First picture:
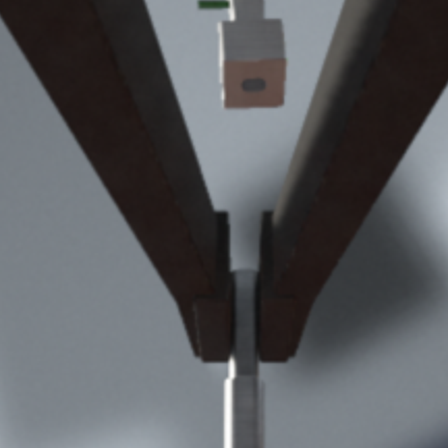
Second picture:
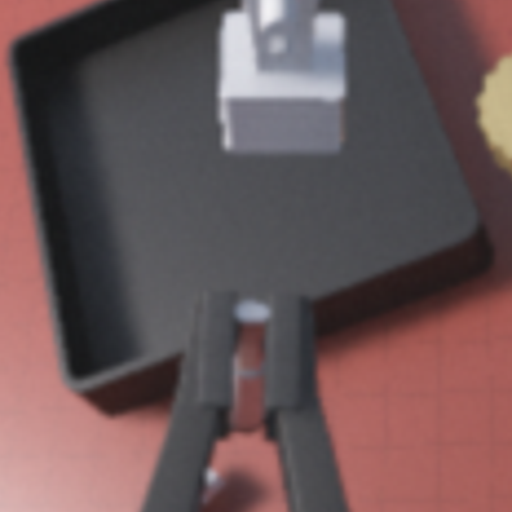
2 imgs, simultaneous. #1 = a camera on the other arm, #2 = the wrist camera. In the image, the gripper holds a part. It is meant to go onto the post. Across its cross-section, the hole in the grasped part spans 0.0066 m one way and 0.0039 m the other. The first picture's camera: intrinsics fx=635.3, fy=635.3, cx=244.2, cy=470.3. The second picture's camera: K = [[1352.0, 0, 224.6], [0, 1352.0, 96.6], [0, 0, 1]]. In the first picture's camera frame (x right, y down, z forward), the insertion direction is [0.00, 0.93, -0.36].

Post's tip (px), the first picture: (244, 274)
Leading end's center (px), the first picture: (254, 85)
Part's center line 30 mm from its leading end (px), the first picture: (247, 9)
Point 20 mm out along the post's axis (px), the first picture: (244, 203)
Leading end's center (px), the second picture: (283, 111)
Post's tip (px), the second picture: (252, 311)
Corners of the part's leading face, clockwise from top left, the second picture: (228, 72), (339, 72), (340, 153), (225, 152)
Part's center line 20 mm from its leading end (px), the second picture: (282, 35)
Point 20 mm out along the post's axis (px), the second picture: (256, 266)
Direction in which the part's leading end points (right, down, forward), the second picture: [0.04, 0.53, 0.85]
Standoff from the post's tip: 64.3 mm
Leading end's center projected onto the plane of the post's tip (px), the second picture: (266, 289)
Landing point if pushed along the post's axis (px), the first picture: (255, 287)
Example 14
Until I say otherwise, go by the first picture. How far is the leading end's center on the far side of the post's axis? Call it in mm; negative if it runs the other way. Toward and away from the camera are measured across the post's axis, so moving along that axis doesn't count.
4.7
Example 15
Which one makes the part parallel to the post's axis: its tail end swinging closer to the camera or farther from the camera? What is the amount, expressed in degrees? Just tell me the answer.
0°
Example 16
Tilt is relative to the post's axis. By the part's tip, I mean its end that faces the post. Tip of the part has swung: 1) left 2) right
2
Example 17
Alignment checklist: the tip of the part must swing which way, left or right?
left
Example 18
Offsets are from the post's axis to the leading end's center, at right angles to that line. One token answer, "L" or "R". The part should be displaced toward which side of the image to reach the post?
L
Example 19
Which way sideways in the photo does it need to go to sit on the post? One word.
left
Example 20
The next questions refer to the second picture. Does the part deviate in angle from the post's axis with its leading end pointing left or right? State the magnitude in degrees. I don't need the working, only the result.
Right, 3°
